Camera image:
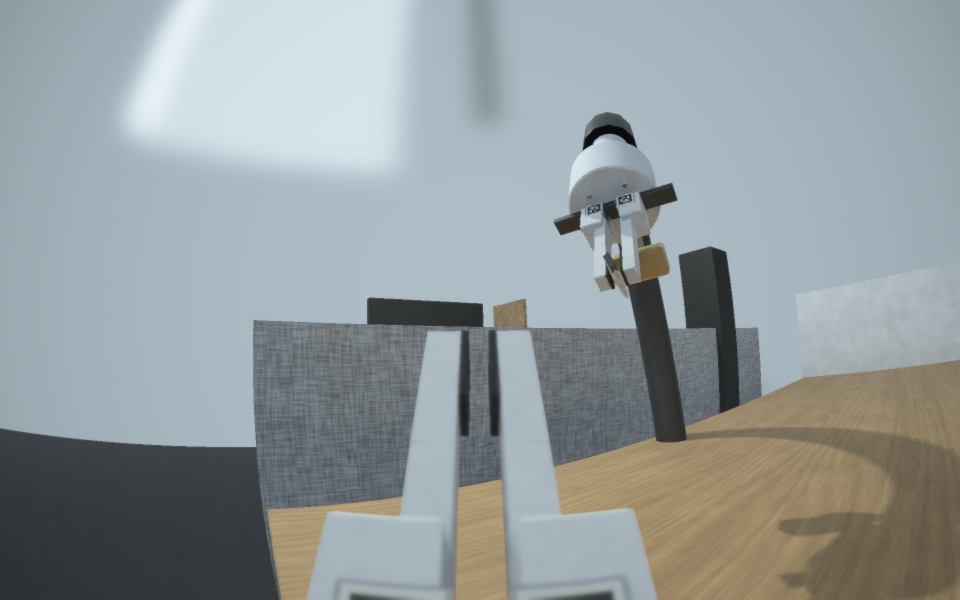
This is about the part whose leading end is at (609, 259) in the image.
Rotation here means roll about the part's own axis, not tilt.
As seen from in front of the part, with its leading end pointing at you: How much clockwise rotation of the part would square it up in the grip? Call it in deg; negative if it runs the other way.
19
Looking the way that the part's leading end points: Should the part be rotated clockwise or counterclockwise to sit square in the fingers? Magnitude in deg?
19° counterclockwise
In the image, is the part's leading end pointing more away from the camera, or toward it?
toward
